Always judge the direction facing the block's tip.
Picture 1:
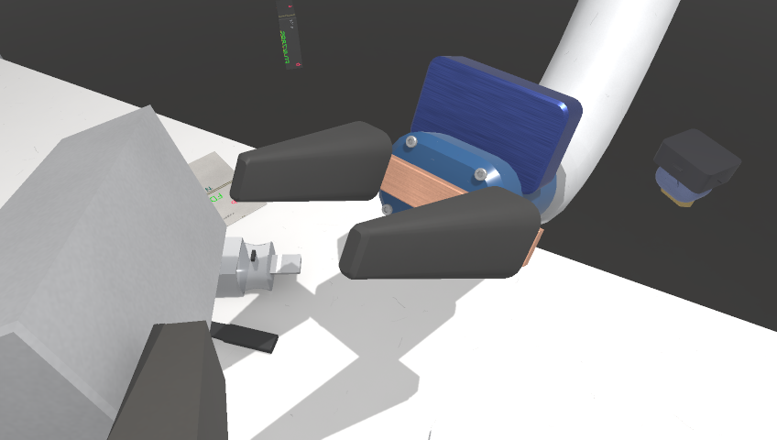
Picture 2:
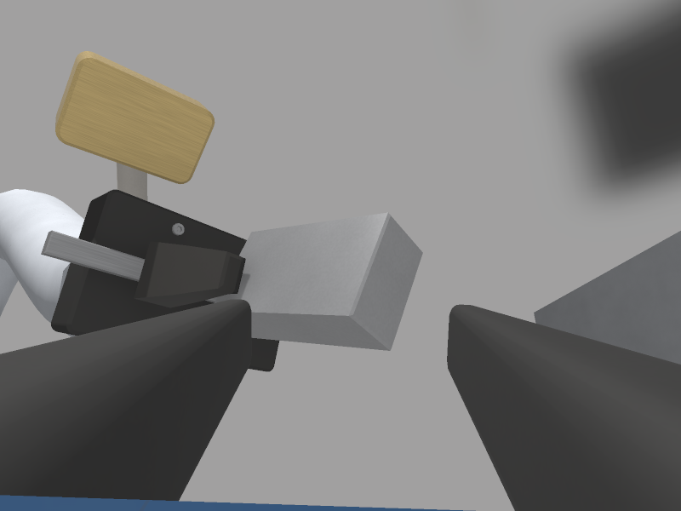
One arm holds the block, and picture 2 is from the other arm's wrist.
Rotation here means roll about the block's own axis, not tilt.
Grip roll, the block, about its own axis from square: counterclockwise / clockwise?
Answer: clockwise
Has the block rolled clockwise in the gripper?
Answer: yes
